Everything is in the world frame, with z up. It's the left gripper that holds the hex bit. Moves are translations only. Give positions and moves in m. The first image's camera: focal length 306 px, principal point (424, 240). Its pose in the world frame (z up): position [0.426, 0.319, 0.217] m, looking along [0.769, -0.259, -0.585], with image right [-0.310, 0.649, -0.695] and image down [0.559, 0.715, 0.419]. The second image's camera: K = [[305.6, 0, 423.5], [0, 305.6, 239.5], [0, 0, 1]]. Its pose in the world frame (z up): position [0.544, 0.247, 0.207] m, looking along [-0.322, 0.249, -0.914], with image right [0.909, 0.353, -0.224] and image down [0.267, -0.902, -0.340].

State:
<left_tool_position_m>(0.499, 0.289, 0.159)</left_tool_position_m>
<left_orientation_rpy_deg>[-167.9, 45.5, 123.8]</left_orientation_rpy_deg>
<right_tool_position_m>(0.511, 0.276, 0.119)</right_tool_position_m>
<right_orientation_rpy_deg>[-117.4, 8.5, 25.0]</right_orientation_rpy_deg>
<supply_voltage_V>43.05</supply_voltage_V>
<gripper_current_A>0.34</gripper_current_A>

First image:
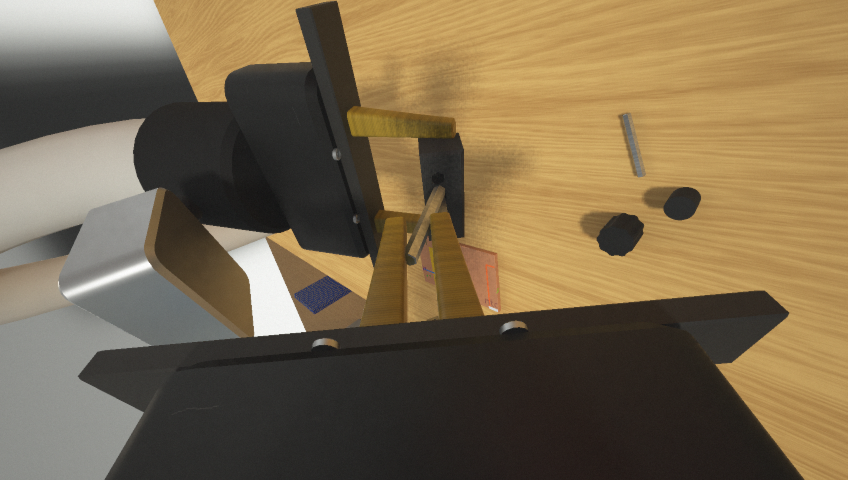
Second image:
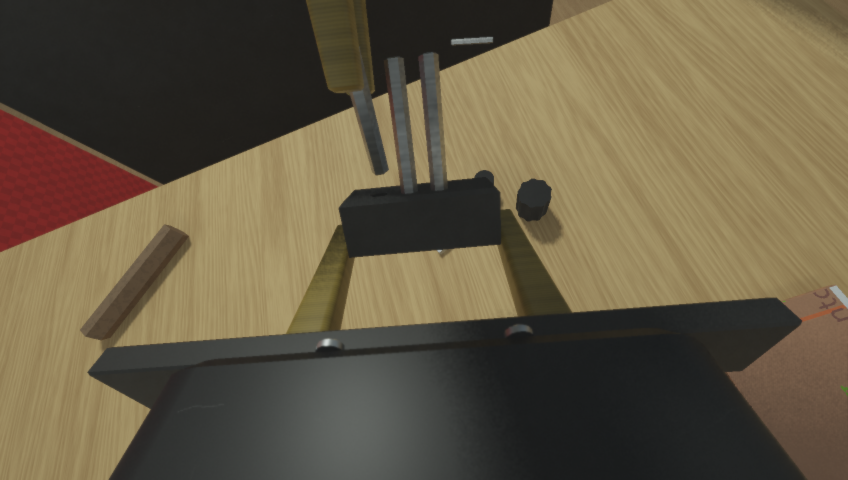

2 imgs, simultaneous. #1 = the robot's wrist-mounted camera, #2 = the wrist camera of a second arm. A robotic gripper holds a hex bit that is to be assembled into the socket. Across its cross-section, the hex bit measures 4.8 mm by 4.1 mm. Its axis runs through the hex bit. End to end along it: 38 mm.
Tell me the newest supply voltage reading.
43.05 V
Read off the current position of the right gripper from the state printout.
(0.511, 0.276, 0.119)
